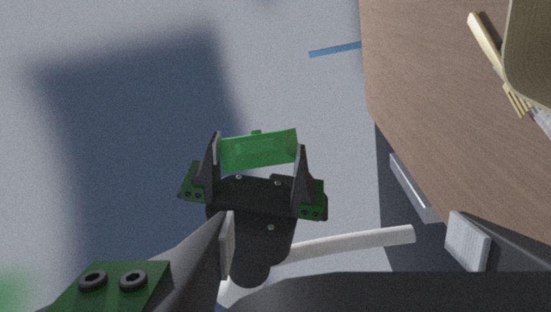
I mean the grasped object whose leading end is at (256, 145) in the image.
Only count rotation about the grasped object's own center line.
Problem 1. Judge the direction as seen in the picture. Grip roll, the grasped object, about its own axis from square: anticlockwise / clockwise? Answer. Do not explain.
anticlockwise
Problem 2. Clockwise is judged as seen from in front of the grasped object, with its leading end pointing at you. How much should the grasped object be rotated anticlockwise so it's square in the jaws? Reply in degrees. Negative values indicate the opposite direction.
-17.5
